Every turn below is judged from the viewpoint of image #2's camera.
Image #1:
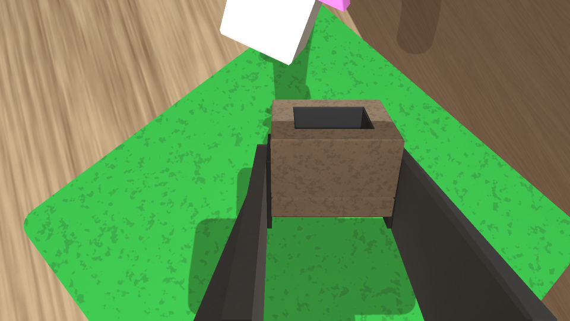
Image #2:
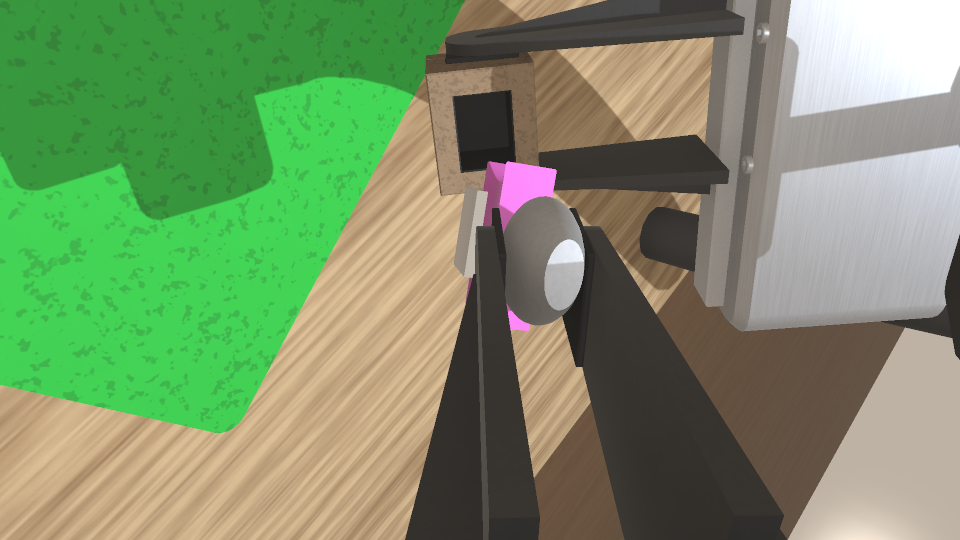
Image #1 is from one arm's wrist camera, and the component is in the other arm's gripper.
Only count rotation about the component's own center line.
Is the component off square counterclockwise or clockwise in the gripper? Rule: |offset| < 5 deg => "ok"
Clockwise
